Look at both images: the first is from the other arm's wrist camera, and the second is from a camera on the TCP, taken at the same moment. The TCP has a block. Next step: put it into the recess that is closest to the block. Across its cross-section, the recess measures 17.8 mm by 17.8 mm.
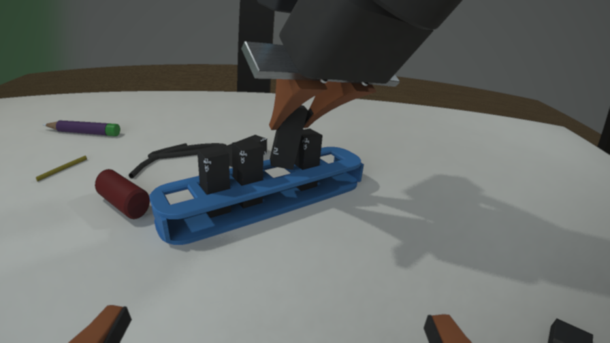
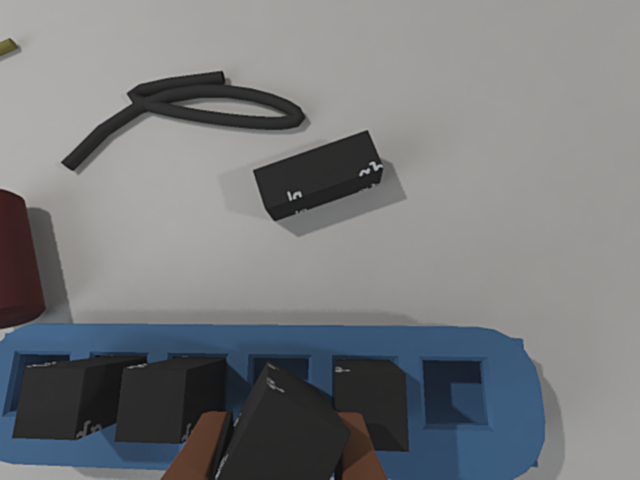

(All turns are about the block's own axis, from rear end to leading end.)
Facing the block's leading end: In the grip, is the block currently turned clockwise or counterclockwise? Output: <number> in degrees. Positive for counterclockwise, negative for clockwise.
28
